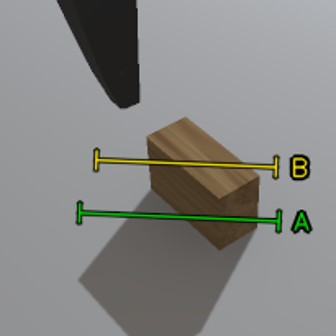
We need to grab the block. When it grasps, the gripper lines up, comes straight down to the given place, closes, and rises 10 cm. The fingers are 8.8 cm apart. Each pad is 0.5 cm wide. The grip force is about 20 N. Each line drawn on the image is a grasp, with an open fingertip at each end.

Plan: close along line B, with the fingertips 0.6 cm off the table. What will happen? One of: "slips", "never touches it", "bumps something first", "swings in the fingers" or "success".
slips
